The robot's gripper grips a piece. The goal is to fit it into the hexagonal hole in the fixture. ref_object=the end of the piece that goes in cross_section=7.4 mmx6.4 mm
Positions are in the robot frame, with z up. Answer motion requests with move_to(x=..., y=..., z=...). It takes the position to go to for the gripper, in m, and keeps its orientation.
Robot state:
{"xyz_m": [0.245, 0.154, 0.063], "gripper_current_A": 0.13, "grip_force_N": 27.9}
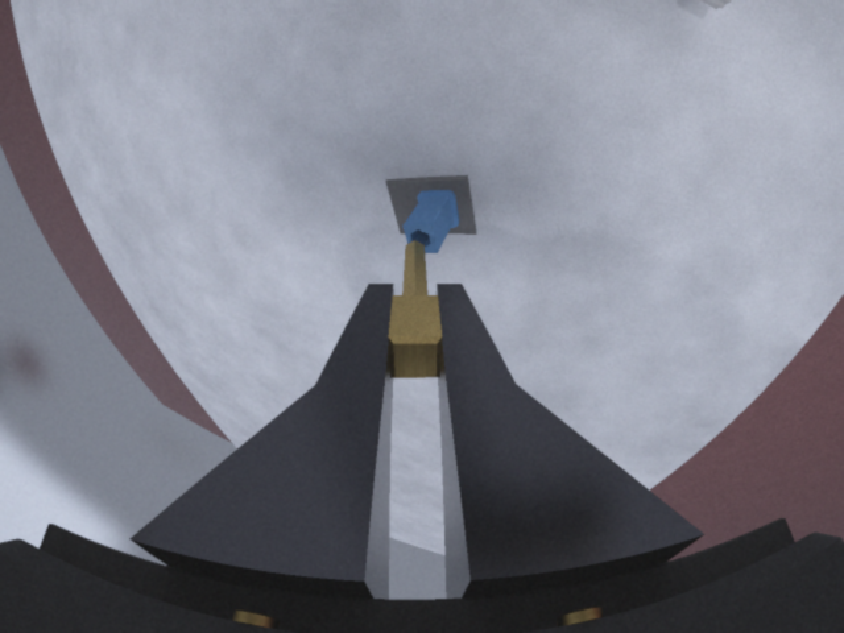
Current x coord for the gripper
0.245
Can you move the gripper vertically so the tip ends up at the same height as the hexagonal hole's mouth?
move_to(x=0.245, y=0.154, z=0.057)
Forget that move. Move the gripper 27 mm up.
move_to(x=0.245, y=0.154, z=0.090)
